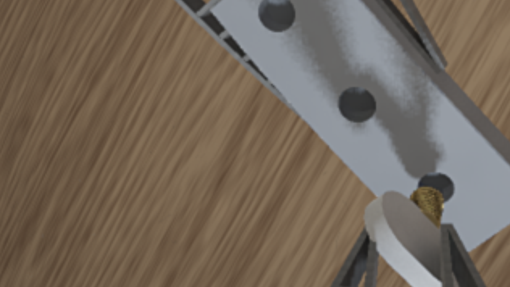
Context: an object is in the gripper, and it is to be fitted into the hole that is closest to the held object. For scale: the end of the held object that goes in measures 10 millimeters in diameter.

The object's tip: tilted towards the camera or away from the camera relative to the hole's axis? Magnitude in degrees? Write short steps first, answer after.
Tip at (426, 200)
30 mm back along its center line: (413, 257)
If it were straight, that would be at (421, 258)
The difference has a component of 0.0 px towards the camera
At about 3.35 px/mm, that's 0.0 / 3.35 = 0.0 mm
Its rear end leans asin(0.0 / 30) = 0° that way
Answer: 0°

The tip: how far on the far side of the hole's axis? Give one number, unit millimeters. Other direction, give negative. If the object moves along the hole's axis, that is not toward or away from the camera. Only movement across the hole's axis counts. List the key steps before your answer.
Tip at (426, 200), hole at (435, 188)
Gap along the axis ≈ 10.9 mm
Pushed straight in, it lands at (428, 183)
Its miss has a component of 4.1 px towards the camera
Scale that way ≈ 2.93 px/mm
Offset = 4.1 / 2.93 = 1.4 mm
Answer: -1.4
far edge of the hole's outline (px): (434, 204)
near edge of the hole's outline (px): (437, 172)
